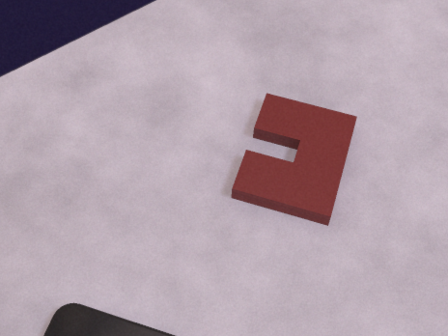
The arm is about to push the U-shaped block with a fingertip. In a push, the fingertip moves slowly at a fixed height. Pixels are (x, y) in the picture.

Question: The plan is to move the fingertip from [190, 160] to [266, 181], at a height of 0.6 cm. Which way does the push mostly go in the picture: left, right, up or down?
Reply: right

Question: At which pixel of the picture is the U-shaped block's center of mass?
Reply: [298, 156]

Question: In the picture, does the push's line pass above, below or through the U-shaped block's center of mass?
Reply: Below it

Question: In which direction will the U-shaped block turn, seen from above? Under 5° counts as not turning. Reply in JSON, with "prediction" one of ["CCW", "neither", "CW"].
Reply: {"prediction": "CCW"}
